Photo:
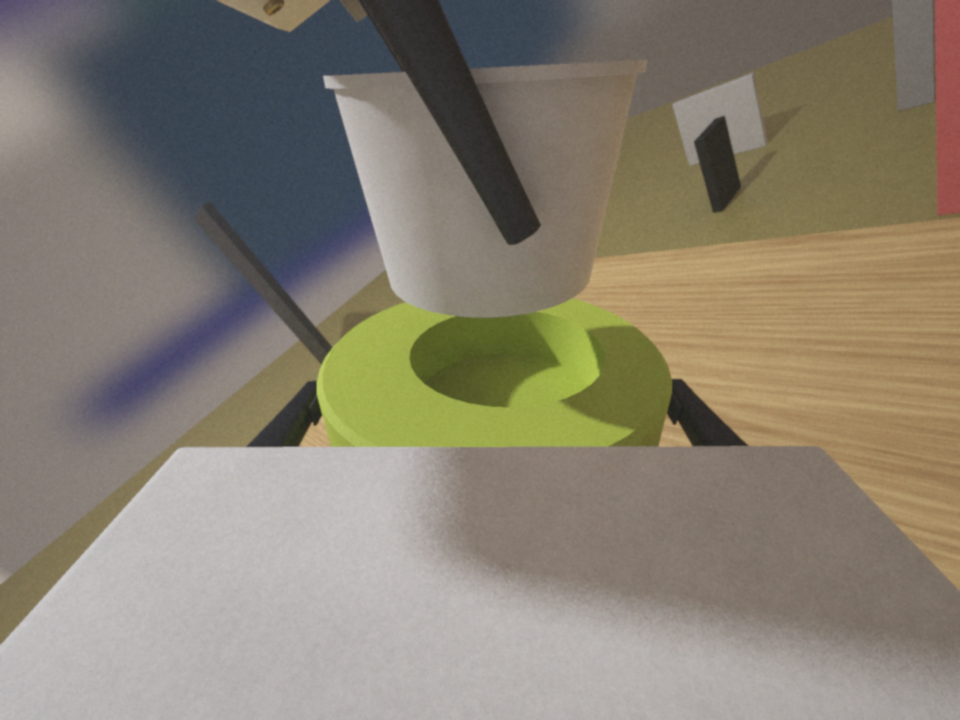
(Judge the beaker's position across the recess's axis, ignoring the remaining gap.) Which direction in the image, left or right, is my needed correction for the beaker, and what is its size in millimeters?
Right, 5 mm

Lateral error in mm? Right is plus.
-5 mm

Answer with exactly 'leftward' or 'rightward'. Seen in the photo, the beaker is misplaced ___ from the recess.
leftward

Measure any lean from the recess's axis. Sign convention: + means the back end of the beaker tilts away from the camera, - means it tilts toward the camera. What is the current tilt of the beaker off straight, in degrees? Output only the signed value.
-2

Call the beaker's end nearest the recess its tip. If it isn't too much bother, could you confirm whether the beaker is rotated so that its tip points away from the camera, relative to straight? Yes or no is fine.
Yes

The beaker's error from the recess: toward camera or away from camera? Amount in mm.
Toward camera, 1 mm.

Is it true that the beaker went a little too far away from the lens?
No

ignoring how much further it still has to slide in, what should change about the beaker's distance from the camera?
make it farther
